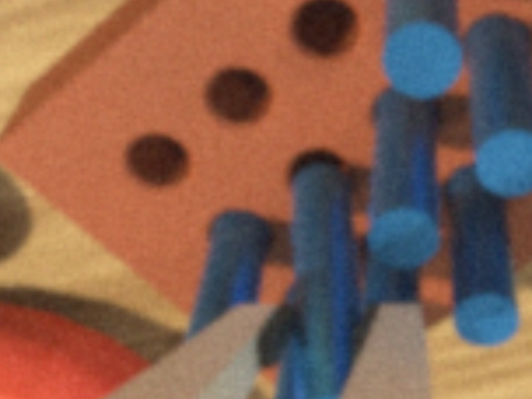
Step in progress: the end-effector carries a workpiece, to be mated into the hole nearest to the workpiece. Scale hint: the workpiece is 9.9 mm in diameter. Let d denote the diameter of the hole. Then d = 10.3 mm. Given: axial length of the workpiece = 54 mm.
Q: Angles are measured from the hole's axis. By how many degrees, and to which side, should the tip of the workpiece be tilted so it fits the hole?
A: 5.7° to the right
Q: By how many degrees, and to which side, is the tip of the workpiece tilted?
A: 5.7° to the left
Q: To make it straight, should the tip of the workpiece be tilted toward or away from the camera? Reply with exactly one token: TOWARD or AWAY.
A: AWAY
